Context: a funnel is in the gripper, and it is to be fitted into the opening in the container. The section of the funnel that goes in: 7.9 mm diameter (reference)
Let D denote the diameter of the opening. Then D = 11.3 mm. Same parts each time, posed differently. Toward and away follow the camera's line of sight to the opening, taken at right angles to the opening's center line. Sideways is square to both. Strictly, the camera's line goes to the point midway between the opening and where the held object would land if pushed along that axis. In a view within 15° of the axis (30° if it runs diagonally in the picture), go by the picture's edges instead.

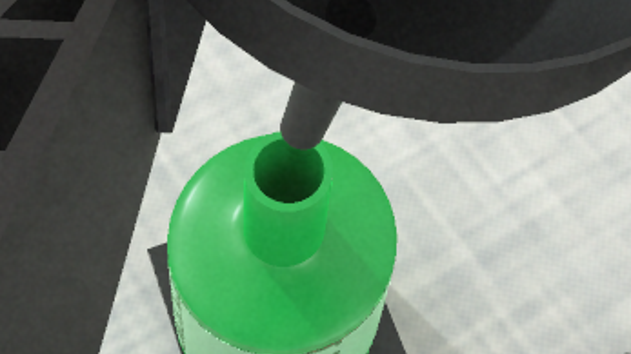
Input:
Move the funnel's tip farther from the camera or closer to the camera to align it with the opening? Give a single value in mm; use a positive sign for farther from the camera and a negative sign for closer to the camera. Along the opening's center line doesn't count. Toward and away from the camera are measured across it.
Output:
6
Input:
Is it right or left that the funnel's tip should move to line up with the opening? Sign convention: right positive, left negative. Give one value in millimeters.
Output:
-1
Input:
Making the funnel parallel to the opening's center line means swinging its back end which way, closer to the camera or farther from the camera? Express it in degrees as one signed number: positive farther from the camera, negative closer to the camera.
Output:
1.4
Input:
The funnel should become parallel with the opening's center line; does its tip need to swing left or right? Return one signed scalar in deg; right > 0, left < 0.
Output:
7.8
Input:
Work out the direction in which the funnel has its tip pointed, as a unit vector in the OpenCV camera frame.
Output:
[-0.26, 0.52, 0.81]

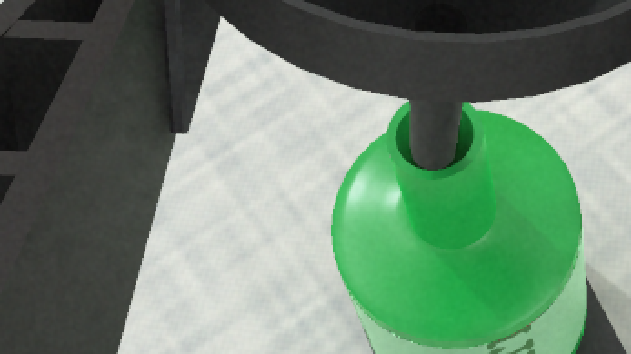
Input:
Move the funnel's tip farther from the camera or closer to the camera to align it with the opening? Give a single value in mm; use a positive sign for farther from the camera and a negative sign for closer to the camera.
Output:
4
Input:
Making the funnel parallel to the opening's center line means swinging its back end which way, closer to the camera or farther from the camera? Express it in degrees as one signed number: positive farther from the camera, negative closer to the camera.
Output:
3.0
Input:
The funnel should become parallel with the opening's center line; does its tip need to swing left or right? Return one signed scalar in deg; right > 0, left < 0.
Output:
7.8
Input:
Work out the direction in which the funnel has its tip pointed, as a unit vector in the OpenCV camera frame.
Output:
[-0.04, 0.57, 0.82]

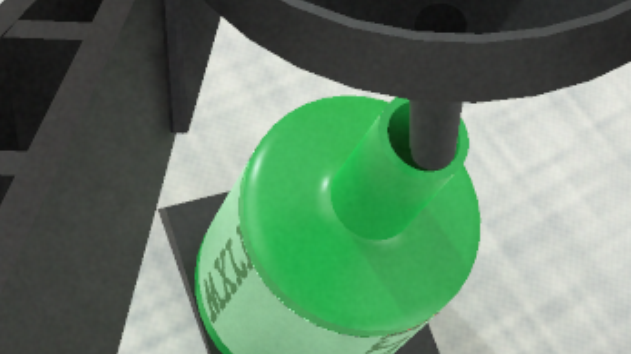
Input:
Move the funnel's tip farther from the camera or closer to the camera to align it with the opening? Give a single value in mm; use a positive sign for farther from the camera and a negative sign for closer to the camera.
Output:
4
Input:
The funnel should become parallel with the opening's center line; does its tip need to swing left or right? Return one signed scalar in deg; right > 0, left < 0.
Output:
-15.6
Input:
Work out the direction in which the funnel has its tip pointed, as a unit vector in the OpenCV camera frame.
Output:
[-0.04, 0.57, 0.82]

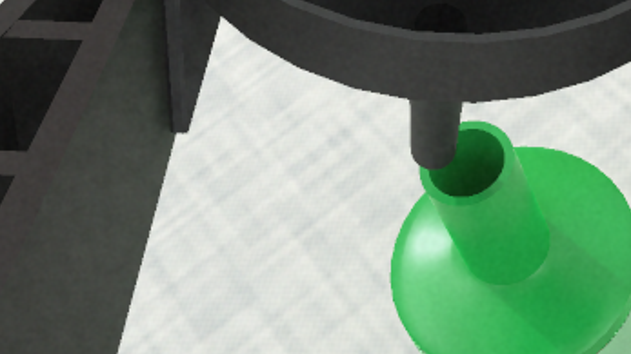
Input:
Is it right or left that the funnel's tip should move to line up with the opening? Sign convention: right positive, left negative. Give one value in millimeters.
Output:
3
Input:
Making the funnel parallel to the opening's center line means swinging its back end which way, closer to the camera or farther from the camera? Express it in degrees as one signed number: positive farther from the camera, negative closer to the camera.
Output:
13.0
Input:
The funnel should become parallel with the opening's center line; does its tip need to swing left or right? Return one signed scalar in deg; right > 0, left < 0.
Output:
13.5
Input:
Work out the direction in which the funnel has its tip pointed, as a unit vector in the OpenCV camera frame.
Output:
[-0.04, 0.57, 0.82]

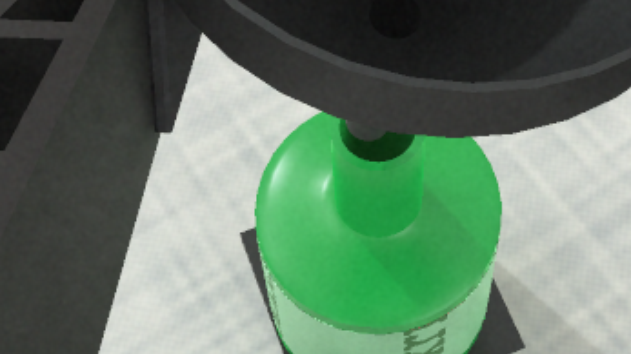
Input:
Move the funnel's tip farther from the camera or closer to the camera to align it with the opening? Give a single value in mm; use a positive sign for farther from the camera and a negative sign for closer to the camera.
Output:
2
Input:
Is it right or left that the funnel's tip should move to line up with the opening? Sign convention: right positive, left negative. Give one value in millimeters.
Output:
1
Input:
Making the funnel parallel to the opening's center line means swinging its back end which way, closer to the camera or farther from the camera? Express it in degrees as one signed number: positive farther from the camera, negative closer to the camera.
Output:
5.4
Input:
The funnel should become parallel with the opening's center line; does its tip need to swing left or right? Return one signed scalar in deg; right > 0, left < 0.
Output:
6.3
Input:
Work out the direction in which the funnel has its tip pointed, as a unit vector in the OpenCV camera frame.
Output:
[-0.15, 0.49, 0.86]

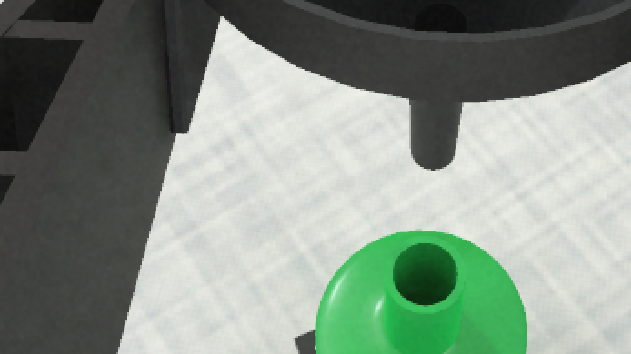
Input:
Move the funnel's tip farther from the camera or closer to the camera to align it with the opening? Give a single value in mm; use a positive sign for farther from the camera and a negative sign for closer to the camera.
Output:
2
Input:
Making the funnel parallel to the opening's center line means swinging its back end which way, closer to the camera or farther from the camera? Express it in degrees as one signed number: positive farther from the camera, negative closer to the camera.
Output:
0.0
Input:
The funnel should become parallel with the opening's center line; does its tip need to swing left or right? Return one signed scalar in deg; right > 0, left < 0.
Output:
0.0
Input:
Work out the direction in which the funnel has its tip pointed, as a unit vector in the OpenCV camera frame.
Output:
[-0.04, 0.57, 0.82]
